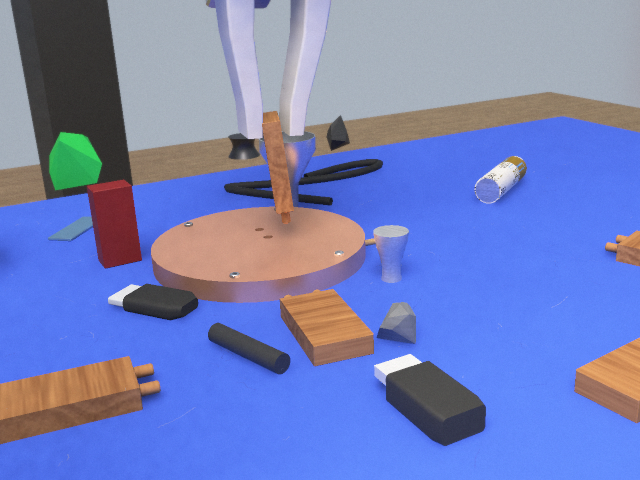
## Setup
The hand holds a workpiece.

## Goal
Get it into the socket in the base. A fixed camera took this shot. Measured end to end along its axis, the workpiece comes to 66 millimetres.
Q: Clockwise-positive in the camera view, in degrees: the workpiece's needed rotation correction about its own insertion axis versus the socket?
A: -18°
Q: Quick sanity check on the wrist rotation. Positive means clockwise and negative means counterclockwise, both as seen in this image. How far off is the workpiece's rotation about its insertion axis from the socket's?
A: 18°
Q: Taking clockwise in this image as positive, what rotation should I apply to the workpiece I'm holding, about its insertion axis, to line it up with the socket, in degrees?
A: -18°
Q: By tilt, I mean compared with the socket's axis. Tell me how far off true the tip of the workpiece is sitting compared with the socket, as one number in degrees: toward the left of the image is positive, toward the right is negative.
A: -5°
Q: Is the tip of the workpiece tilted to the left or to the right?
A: The tip is tilted to the right.
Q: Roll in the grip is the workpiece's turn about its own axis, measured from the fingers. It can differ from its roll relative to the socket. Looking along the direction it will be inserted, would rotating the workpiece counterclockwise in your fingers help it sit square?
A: Yes
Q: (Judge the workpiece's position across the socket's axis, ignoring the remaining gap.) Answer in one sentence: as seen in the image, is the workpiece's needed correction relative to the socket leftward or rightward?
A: Its needed correction is leftward.
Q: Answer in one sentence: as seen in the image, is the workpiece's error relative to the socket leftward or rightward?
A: Its error is rightward.
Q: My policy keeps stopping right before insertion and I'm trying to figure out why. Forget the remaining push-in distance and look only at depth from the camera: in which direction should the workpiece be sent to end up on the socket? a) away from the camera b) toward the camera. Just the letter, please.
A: a
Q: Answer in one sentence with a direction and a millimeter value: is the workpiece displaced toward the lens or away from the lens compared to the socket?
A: It is displaced 5.0 mm toward the lens.
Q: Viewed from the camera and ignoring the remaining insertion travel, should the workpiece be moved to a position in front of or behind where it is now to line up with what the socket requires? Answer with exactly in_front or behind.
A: behind
